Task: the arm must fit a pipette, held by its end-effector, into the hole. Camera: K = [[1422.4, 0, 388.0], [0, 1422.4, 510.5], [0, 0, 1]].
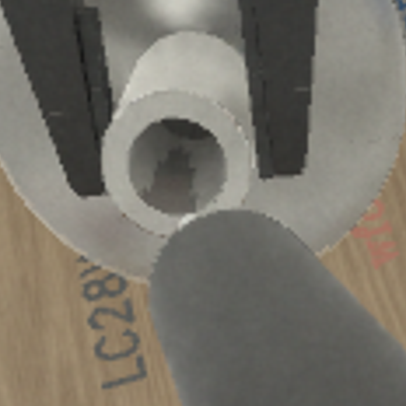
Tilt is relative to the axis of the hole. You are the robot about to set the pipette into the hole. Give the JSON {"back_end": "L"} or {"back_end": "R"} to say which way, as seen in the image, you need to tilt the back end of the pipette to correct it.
{"back_end": "L"}
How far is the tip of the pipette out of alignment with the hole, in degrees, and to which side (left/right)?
7.5 degrees, left
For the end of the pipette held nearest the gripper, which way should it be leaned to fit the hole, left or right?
left
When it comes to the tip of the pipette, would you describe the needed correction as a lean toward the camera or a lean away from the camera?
Toward
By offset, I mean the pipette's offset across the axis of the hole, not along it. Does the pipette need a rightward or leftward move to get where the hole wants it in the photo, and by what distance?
Leftward, 3 mm
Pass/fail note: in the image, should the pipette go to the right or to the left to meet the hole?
To the left
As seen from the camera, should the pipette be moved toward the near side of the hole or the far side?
near
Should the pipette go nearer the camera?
Yes
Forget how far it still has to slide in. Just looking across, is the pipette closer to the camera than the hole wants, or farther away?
farther away
